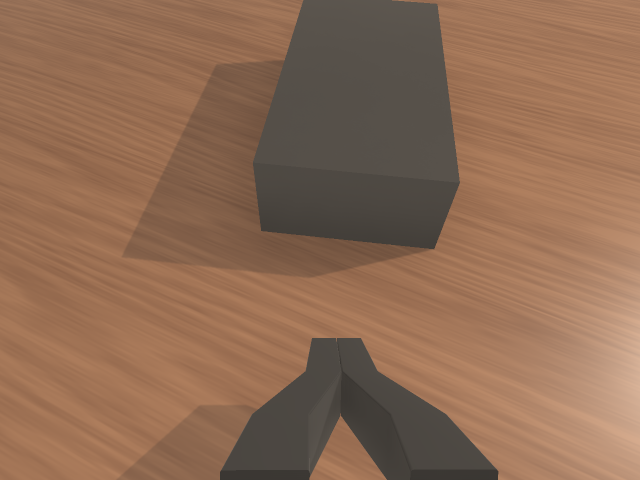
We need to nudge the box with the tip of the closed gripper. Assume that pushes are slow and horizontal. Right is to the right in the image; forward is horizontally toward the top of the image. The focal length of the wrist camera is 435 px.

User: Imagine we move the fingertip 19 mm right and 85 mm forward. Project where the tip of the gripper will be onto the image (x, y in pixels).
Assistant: (372, 184)

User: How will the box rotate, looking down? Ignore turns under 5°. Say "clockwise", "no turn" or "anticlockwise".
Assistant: no turn

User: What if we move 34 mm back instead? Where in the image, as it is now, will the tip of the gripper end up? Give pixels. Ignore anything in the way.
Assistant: (338, 466)

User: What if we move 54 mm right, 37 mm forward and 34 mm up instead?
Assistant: (499, 212)
